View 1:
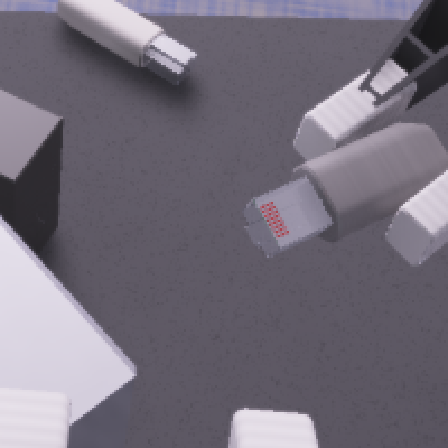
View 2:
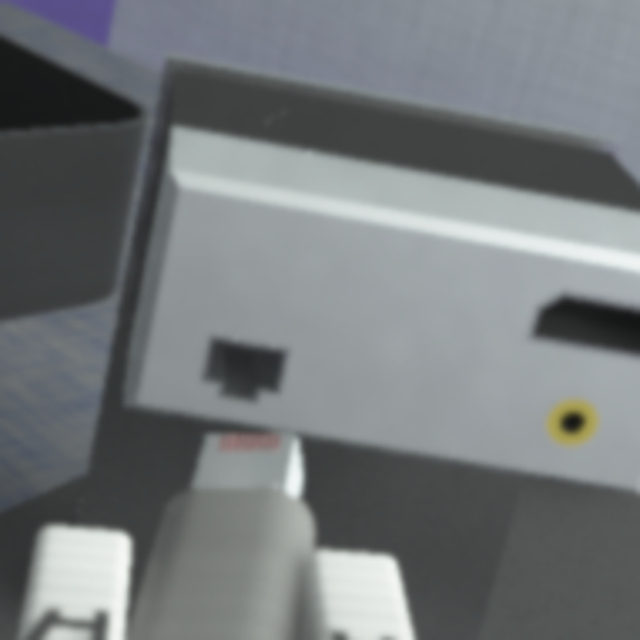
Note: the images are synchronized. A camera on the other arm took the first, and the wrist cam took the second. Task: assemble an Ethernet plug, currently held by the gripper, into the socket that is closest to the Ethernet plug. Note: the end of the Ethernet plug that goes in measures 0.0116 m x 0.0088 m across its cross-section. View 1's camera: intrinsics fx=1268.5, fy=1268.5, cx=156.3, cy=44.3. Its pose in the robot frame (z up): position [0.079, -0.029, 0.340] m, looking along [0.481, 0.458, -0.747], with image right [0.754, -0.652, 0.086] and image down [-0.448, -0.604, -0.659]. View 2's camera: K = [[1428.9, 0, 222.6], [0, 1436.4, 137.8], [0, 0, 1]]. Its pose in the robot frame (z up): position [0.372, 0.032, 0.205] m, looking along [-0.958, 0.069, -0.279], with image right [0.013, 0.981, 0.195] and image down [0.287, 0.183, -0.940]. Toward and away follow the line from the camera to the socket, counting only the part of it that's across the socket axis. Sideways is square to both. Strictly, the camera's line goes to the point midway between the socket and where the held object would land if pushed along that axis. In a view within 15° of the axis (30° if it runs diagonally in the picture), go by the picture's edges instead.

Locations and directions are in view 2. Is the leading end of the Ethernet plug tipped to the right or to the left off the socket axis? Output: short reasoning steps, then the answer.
Leading end at (254, 455)
30 mm back along its center line: (220, 609)
If it were straight, that would be at (265, 593)
The difference has a component of 45.9 px to the left
At about 9.14 px/mm, that's 45.9 / 9.14 = 5.0 mm
Its tail end leans asin(5.0 / 30) = 10° that way, so its leading end points to the right
So: Right
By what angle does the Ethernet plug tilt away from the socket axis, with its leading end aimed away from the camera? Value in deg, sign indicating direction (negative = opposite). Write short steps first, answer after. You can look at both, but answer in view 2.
Leading end at (254, 455)
30 mm back along its center line: (220, 609)
If it were straight, that would be at (265, 593)
The difference has a component of 15.6 px further from the camera
At about 7.95 px/mm, that's 15.6 / 7.95 = 2.0 mm
Its tail end leans asin(2.0 / 30) = 4° that way, so its leading end points nearer to the camera
So: -4
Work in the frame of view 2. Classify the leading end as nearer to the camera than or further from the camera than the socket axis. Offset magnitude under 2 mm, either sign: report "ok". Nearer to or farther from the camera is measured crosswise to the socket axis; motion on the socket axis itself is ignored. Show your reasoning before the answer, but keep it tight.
View 2: leading end at (254, 455), socket at (245, 365)
View 1: leading end at (260, 229), socket at (72, 374)
Let g be the gap along the axis, d the offset away from view 2's camera, and s the offset to the right in view 2
s ≈ 0.4 mm
In view 2 it looks 11.5 mm out along the axis: 0.43 g + 0.9 d = 11.5
In view 1 it looks 49.1 mm out along the axis: 0.95 g - 0.3 d - 0.03 s = 49.1
Solving: g = 48.4 mm, d = -10.4 mm
So: Nearer
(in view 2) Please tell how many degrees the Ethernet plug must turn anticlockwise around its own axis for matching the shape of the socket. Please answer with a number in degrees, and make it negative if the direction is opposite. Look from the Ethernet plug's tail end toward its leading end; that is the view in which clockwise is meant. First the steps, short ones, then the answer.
Across its leading end, its midline runs from (210, 456) to (299, 454)
Matched to the socket, that would run from (211, 444) to (298, 466)
So it's rolled about 18° anticlockwise
So: -18
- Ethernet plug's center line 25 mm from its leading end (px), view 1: (348, 188)
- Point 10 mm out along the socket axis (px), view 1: (111, 346)
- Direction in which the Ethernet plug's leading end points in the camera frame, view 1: [-0.82, 0.28, -0.49]
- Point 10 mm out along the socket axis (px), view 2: (247, 393)
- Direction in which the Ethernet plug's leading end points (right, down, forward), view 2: [0.15, -0.36, 0.92]
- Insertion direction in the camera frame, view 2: [-0.02, -0.29, 0.96]
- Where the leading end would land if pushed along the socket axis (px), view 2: (243, 305)
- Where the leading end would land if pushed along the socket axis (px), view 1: (82, 358)
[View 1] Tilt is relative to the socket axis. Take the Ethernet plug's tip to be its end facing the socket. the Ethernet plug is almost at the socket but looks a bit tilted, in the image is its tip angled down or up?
its tip is angled up.
